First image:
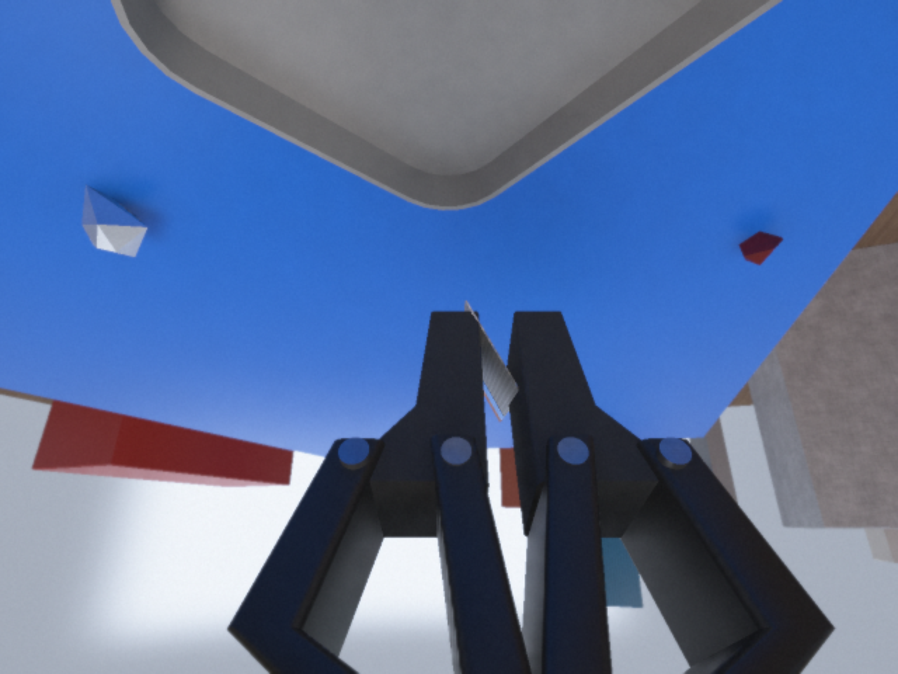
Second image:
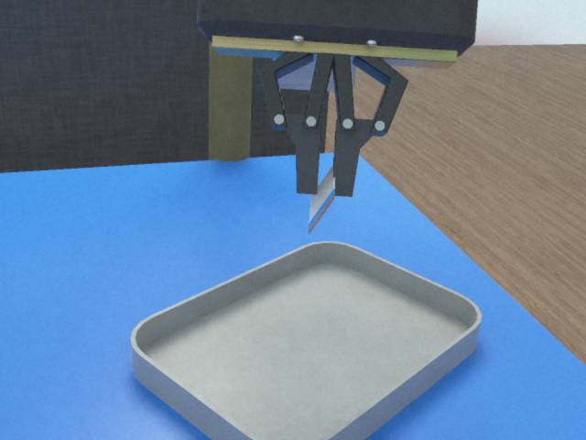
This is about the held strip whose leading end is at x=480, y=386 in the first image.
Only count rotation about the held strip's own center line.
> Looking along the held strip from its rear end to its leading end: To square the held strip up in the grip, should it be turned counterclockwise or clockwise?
clockwise

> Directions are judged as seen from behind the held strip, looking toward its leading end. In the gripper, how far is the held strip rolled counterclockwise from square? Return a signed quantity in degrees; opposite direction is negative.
28

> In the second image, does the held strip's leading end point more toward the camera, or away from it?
toward

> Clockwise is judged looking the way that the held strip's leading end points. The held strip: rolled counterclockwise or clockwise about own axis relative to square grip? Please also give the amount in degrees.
counterclockwise, 28°
